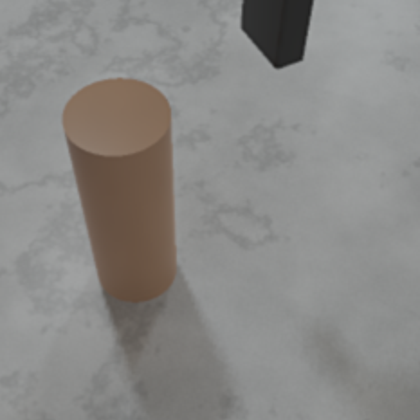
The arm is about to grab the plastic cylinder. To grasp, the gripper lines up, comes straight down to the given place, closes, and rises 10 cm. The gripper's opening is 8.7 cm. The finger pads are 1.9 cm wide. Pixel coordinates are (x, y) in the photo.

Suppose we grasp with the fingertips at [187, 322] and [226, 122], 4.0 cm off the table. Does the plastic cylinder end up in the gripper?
No
